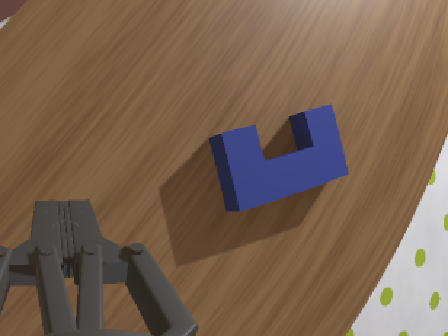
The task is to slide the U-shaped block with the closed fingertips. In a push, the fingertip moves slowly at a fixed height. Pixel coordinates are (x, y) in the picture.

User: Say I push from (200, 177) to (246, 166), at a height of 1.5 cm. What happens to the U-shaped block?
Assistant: It slides along with almost no turn.
